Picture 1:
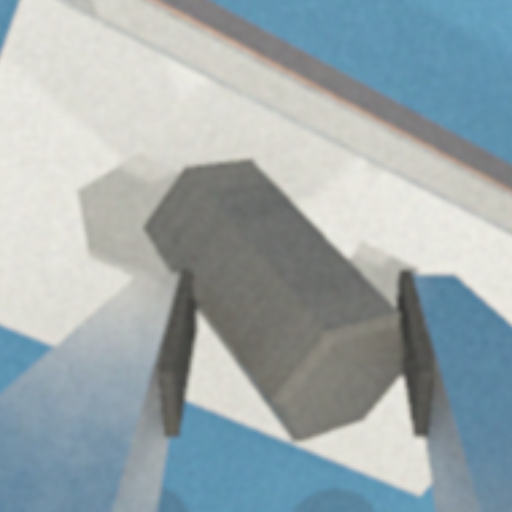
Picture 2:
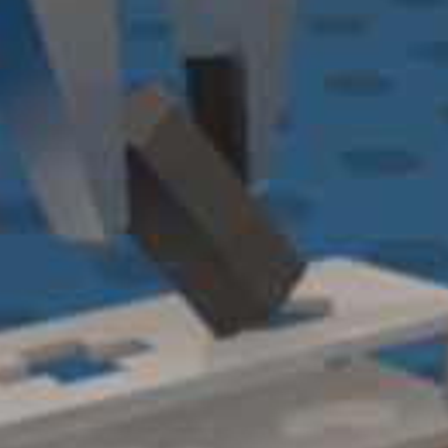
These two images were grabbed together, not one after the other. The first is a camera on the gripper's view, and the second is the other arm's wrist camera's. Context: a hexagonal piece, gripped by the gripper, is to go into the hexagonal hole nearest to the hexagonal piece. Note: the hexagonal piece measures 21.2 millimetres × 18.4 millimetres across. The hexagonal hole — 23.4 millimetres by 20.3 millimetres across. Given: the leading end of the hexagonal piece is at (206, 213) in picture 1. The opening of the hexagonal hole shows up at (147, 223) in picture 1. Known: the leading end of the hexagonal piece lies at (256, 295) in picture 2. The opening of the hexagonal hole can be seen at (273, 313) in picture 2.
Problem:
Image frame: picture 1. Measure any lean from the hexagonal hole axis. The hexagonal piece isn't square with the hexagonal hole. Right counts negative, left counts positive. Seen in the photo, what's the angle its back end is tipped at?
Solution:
-34°
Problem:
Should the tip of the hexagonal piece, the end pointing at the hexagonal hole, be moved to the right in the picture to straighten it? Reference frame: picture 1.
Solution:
Yes
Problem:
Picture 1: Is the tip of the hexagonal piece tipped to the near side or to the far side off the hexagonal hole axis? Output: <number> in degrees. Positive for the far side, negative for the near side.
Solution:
-2
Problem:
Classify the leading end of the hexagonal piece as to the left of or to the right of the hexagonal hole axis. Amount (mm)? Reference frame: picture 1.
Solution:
right, 8 mm
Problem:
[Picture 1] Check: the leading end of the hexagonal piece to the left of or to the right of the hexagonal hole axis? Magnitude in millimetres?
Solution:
right, 8 mm
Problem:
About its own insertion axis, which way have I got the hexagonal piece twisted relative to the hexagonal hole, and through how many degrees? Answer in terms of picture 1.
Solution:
Counterclockwise, through 18 degrees.
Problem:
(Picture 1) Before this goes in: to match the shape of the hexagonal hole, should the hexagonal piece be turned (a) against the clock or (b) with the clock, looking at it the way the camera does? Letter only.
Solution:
b
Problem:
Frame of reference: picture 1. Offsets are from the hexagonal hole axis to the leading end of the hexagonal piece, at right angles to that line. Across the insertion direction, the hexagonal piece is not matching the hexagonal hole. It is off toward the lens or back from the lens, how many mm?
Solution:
Toward the lens, 7 mm.
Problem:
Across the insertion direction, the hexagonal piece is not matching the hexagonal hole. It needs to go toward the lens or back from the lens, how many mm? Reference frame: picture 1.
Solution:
Back from the lens, 7 mm.
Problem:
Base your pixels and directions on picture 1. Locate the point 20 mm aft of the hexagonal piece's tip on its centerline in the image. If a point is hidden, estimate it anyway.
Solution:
(275, 295)
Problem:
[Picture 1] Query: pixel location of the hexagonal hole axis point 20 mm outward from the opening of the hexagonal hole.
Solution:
(125, 291)
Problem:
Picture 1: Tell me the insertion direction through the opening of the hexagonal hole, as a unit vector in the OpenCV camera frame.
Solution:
[0.00, -0.53, 0.84]
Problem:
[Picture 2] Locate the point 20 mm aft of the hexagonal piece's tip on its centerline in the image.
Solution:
(185, 208)
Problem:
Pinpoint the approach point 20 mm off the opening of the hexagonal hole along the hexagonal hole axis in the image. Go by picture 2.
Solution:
(258, 197)
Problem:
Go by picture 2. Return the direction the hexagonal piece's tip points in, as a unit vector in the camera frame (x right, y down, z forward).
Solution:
[0.56, 0.71, 0.43]
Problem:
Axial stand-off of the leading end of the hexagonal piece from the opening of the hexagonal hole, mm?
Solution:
6 mm
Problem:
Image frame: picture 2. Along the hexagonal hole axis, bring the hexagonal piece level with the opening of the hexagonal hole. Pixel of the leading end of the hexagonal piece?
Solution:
(261, 330)
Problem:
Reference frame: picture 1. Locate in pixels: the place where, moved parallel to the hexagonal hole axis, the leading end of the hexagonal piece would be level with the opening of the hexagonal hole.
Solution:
(209, 195)
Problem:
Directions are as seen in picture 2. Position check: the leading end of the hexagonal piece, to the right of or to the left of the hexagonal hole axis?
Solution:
left
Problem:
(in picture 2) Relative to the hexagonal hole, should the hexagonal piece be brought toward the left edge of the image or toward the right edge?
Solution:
It should be brought toward the right edge.
